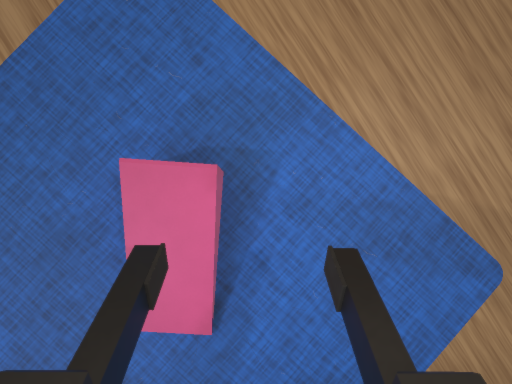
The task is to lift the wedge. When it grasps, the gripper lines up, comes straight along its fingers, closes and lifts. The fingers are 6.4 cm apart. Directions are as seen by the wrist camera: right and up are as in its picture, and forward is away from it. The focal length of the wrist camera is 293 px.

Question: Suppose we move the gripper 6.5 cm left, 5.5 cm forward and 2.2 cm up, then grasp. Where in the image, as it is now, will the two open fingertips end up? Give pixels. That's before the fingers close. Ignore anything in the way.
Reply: [85, 197] and [194, 200]

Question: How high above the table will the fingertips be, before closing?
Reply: 0.9 cm

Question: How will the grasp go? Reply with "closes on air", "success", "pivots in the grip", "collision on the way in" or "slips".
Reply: collision on the way in

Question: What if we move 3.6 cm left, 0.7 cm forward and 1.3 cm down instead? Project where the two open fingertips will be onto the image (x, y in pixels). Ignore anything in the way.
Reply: [88, 281] and [239, 283]

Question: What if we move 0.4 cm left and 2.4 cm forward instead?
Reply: [174, 244] and [305, 246]

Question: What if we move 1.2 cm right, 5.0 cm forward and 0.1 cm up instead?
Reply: [215, 234] and [326, 236]

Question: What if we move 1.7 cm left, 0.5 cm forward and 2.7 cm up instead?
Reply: [129, 189] and [282, 192]

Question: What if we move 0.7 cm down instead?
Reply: [167, 273] and [325, 275]

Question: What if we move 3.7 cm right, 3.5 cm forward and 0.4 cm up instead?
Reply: [259, 232] and [380, 234]
